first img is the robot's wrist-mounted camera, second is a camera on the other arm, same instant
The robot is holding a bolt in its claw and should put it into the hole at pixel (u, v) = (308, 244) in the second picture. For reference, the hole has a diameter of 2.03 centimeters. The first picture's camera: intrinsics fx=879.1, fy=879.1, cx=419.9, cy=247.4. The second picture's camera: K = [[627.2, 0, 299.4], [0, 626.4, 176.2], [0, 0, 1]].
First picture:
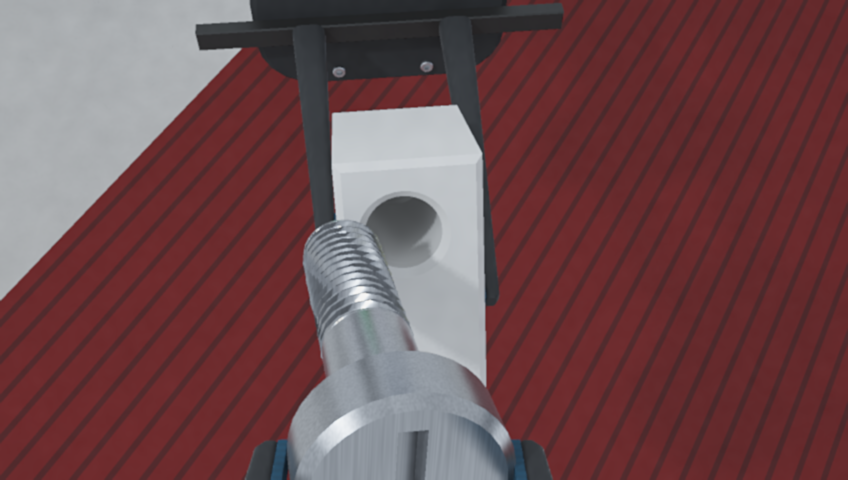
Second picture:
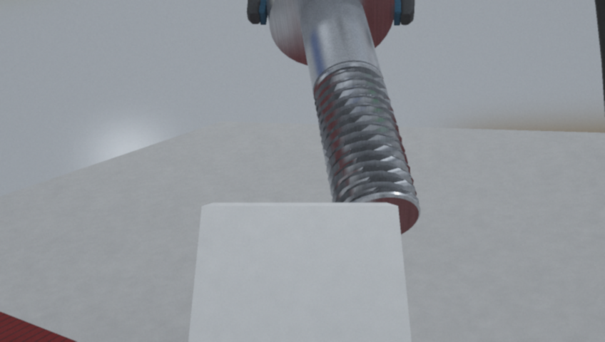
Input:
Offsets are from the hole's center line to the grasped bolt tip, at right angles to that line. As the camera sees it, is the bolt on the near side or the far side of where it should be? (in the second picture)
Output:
the far side
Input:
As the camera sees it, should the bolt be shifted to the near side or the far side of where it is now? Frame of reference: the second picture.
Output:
the near side
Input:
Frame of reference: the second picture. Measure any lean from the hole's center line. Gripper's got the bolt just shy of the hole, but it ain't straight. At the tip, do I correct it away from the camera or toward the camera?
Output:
Away
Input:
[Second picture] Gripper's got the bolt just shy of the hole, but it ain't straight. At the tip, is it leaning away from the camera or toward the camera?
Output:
Toward
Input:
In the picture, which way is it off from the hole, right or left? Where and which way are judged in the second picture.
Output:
right
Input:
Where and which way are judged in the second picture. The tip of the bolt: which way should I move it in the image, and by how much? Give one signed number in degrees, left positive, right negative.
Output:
7°
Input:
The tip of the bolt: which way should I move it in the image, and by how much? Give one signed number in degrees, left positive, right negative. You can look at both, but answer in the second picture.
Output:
7°
